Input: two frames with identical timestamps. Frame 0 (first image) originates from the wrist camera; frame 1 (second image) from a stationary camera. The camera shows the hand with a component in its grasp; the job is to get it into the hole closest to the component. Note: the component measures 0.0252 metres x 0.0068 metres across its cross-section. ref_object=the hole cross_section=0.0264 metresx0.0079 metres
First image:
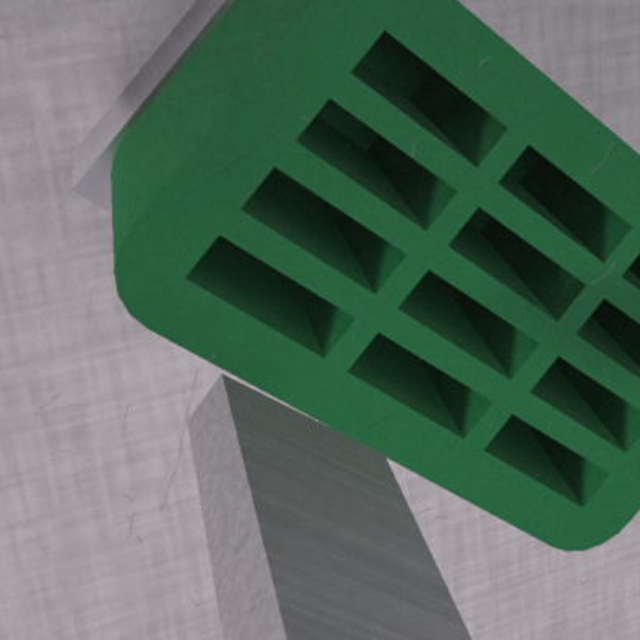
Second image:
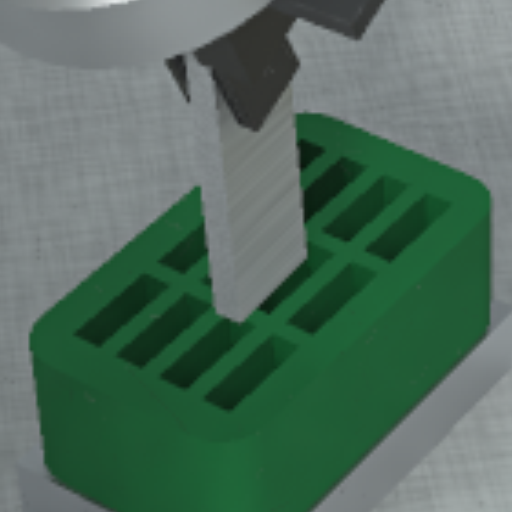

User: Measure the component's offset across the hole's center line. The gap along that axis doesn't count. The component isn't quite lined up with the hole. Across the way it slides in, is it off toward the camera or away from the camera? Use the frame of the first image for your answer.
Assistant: away
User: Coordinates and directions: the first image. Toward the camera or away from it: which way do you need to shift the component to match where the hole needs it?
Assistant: Toward
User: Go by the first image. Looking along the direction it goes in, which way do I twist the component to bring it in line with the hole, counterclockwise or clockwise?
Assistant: Twist it 2° clockwise.
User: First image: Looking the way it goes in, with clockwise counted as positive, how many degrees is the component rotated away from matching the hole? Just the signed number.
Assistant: -2
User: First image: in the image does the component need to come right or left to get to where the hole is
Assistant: right
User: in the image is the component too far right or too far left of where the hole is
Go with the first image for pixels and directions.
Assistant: too far left
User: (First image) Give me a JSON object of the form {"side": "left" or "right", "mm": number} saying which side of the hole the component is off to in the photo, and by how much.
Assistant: {"side": "left", "mm": 3.5}
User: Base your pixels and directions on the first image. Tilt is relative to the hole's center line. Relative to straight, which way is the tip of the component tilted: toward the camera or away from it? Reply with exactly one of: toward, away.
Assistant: away
